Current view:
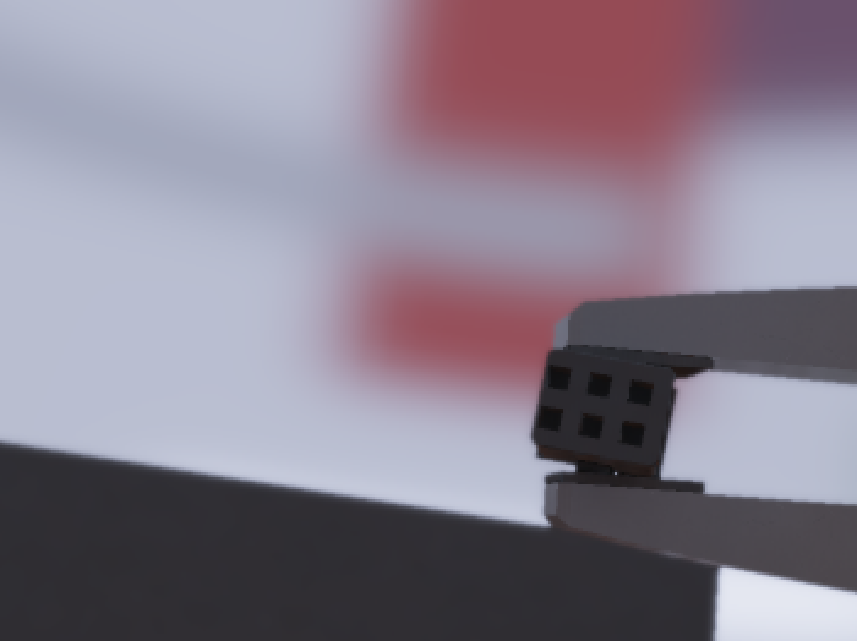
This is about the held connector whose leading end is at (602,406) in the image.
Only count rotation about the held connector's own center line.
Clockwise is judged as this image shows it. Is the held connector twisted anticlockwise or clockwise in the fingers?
clockwise
